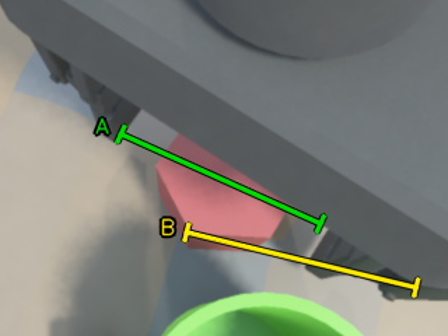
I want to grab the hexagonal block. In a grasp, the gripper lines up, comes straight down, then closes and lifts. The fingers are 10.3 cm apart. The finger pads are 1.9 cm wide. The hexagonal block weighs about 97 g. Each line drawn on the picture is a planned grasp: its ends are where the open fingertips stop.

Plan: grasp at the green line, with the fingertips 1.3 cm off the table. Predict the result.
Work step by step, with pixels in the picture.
Open fingertips: (120, 134) and (320, 223)
Way in: clear.
The fingers overlap it by 3.0 cm from their tips.
Width at the pads: 5.5 cm
Once gripped, the pads press on it head-on.
Weight: about 97 g
Center of mass: (226, 184), 0.4 cm horizontally from the middle of where it's gripped
The pads can hold that.
Answer: It's held firmly, and lifts cleanly.
